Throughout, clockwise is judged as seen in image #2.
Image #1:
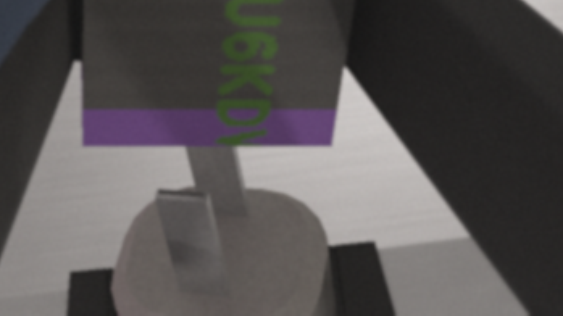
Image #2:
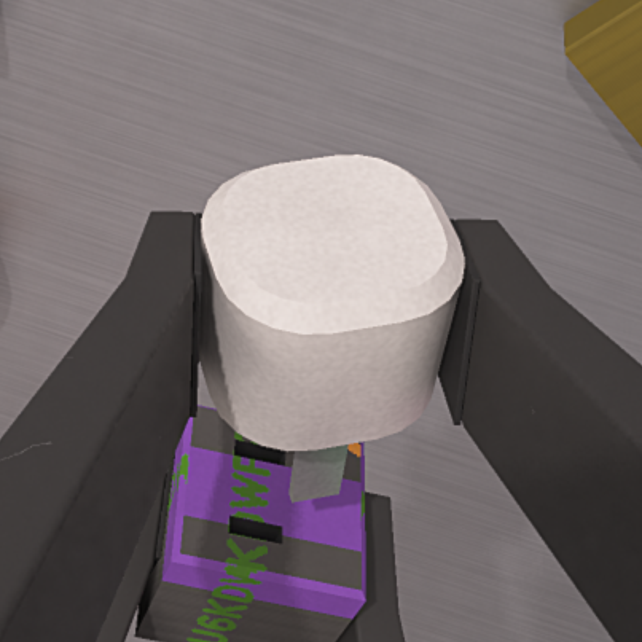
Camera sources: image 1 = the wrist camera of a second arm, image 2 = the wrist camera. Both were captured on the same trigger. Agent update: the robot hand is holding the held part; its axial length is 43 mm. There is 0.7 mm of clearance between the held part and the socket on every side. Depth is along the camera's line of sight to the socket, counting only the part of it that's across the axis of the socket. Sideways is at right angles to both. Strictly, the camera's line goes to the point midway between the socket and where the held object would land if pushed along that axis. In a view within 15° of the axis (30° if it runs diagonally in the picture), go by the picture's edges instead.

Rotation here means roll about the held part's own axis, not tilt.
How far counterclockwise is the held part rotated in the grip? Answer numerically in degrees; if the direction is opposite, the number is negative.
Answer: 13.9
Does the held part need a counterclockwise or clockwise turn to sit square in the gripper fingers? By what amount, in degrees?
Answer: 13.9 degrees clockwise
